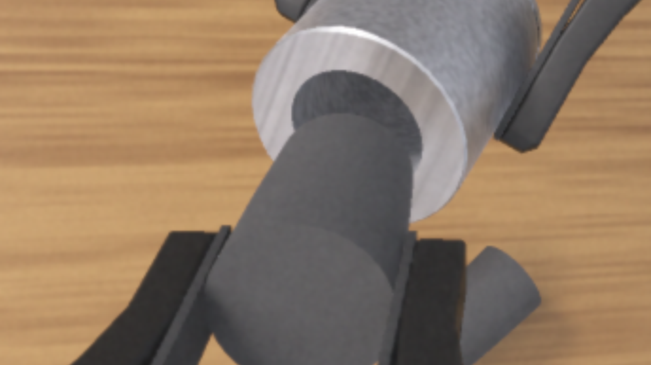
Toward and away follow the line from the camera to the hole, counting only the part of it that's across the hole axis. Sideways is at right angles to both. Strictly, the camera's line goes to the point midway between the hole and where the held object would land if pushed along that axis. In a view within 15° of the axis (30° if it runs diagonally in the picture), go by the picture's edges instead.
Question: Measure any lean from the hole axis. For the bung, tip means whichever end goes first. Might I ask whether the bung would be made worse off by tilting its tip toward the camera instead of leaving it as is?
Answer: No
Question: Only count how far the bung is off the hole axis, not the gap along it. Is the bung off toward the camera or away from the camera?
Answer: toward the camera
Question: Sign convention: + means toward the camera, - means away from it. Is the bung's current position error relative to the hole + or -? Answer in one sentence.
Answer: The error is +.
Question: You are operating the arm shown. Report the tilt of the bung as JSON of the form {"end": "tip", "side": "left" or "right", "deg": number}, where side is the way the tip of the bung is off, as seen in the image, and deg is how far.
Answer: {"end": "tip", "side": "left", "deg": 8}
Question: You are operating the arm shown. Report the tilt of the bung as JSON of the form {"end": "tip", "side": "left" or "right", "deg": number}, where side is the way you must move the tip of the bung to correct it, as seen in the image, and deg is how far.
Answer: {"end": "tip", "side": "right", "deg": 8}
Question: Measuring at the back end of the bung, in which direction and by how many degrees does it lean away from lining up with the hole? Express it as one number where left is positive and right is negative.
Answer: -8°
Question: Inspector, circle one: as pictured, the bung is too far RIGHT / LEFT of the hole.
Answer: Right
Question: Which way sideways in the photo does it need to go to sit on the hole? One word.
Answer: left
